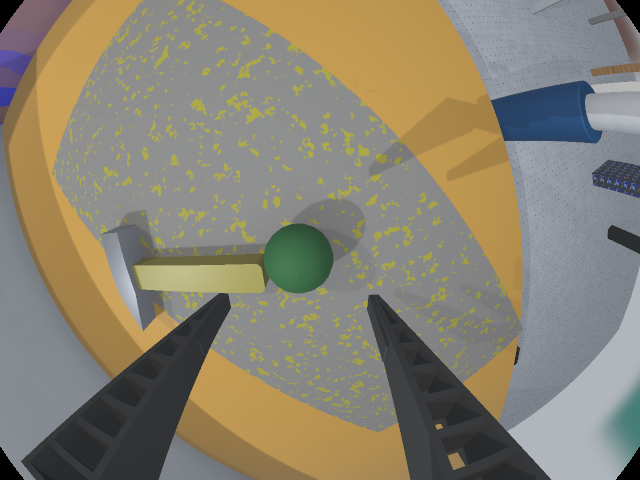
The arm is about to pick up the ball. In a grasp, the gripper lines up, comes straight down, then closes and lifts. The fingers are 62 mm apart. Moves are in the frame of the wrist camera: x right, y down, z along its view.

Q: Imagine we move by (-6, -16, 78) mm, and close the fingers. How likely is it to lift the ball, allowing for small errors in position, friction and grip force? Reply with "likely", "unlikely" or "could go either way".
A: likely

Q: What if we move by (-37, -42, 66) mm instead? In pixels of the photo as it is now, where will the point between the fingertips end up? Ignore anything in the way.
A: (254, 220)

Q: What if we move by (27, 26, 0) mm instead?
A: (355, 354)

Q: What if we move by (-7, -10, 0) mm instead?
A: (281, 279)
